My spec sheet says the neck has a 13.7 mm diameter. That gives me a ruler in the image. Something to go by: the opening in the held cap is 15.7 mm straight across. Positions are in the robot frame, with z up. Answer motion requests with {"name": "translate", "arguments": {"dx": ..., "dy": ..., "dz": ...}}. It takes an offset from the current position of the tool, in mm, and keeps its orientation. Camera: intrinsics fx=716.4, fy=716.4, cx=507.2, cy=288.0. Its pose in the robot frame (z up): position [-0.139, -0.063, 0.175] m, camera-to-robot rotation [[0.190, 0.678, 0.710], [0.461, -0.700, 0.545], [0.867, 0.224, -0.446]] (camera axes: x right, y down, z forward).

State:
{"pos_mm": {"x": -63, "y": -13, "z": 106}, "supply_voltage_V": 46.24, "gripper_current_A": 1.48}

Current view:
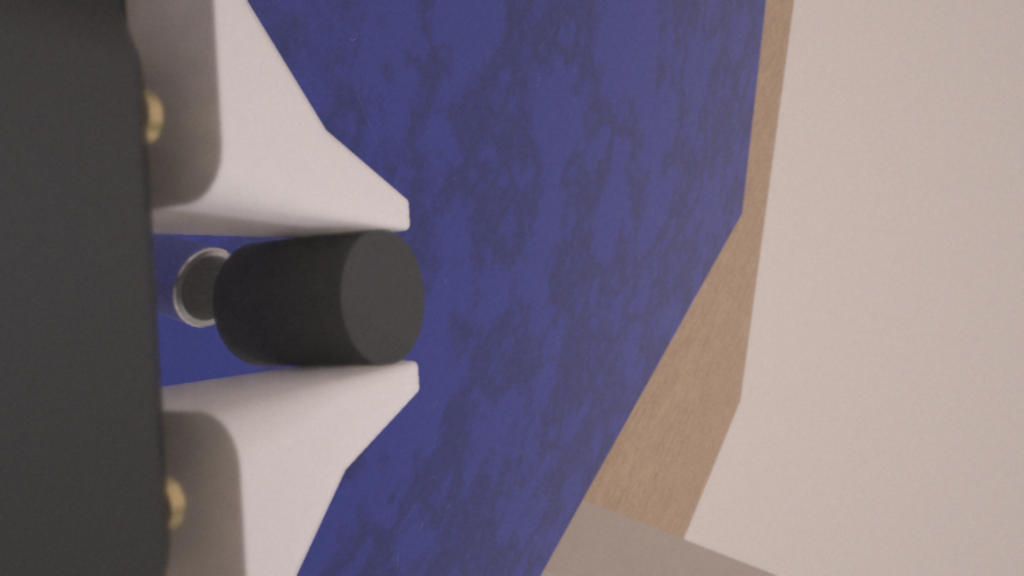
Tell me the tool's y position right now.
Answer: -13
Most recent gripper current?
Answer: 1.48 A
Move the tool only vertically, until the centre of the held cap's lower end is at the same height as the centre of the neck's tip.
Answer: {"name": "translate", "arguments": {"dx": 0, "dy": 0, "dz": -12}}
